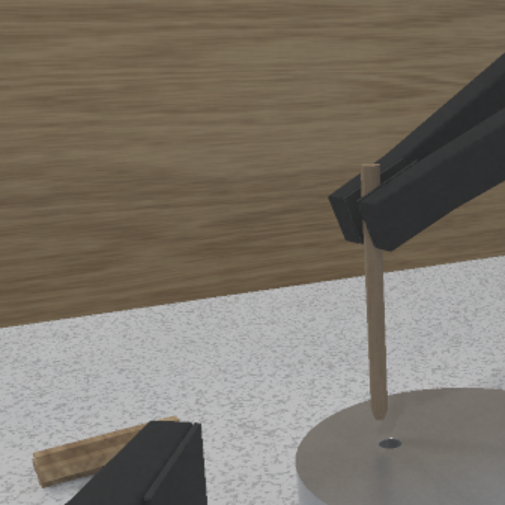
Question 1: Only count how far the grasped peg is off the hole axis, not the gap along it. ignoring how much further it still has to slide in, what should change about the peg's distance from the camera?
make it closer
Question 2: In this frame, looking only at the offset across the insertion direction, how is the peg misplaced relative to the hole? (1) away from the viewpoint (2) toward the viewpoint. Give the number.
1
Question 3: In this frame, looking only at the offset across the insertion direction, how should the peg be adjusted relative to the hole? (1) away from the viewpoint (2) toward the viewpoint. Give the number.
2
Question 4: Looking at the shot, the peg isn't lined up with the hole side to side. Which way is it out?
Left
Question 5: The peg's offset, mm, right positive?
-3 mm
